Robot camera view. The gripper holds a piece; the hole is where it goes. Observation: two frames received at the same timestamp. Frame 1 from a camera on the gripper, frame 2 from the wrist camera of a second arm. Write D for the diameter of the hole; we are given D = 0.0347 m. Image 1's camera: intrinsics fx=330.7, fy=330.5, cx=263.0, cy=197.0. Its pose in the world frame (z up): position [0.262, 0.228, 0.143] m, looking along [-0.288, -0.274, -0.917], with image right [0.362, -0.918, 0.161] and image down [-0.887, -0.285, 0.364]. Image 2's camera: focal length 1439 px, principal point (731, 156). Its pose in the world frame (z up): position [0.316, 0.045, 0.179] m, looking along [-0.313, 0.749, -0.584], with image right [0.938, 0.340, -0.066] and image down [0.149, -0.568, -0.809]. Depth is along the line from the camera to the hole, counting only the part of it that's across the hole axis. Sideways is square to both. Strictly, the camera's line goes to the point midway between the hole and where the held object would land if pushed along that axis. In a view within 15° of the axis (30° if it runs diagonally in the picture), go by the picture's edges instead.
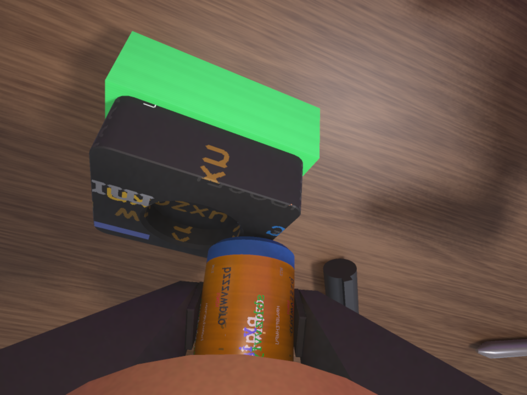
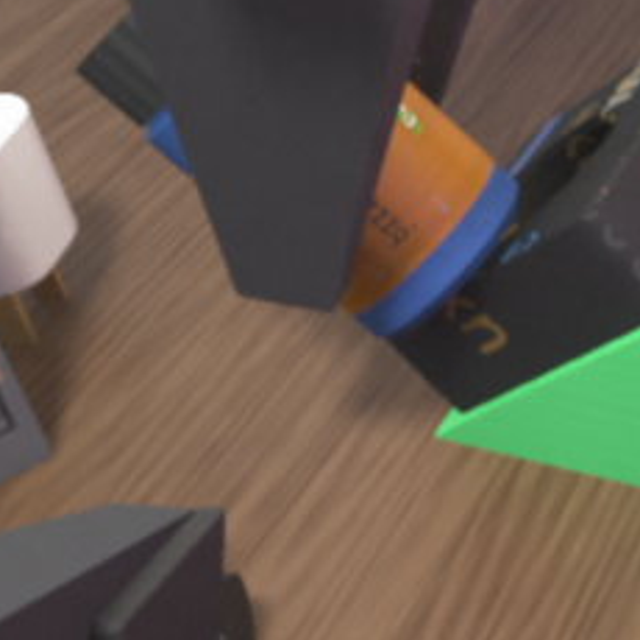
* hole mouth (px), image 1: (192, 228)
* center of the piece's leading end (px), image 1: (251, 251)
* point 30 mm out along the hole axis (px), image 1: (172, 313)
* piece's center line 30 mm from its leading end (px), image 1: (245, 335)
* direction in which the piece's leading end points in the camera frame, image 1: [0.06, -0.87, 0.49]
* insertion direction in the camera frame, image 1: [0.10, -0.84, 0.54]
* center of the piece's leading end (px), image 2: (454, 265)
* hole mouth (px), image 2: (534, 184)
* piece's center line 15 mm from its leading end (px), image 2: (384, 202)
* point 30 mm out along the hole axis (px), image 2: (413, 53)
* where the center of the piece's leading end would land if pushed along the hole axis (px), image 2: (463, 275)
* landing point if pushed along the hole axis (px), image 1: (252, 246)

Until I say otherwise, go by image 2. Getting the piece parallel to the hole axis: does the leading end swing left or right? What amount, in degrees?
left, 4°

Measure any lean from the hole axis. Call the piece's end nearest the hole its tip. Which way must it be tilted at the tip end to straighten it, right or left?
left

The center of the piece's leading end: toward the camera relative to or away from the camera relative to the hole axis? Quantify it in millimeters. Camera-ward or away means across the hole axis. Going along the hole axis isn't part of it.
toward, 15.0 mm

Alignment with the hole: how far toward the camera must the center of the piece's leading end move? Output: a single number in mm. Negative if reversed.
-15.0

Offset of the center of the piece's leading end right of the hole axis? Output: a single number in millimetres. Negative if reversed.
-18.7

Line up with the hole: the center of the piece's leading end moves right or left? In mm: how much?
right, 18.7 mm

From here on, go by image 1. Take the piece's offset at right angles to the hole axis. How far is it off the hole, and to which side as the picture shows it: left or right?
23.1 mm to the right

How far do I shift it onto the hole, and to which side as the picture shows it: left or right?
23.1 mm to the left

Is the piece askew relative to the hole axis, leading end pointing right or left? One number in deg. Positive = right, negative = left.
-3
